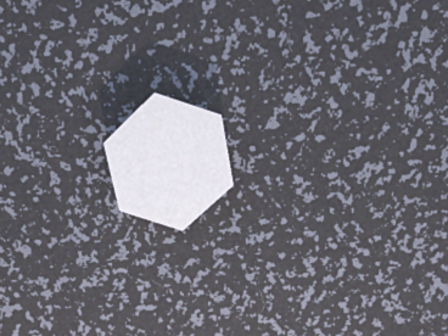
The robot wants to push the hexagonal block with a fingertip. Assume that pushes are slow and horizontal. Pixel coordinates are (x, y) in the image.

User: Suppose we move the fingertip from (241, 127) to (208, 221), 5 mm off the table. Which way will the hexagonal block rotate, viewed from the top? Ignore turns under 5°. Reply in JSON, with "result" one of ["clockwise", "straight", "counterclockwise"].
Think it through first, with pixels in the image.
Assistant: In the image, it goes mostly down.
The center of mass is at (168, 165).
The push's line passes right of the center of mass.
Pushing down, right of the center of mass, turns it clockwise.
Answer: {"result": "clockwise"}
